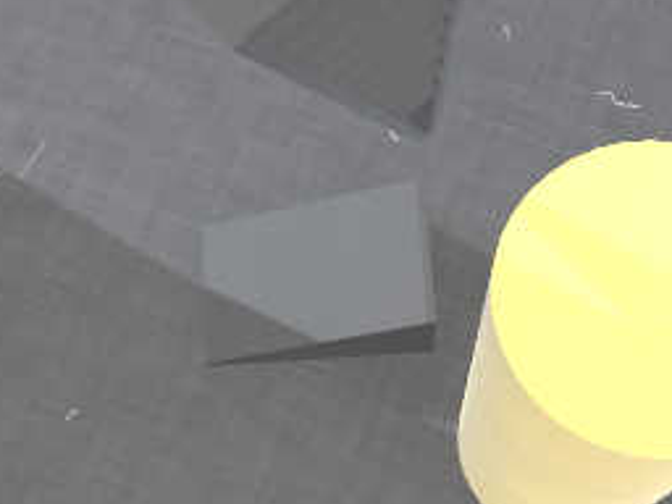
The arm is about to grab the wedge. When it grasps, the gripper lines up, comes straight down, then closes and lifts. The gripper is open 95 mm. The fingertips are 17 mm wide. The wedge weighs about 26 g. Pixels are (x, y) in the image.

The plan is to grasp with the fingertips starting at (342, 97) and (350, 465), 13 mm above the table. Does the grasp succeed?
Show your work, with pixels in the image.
Way in: clear.
The fingers overlap it by 8 mm from their tips.
Width at the pads: 36 mm
Once gripped, the pads press on it head-on.
Weight: about 26 g
Center of mass: (344, 277), 1 mm horizontally from the middle of where it's gripped
The pads can hold that.
Answer: Yes.
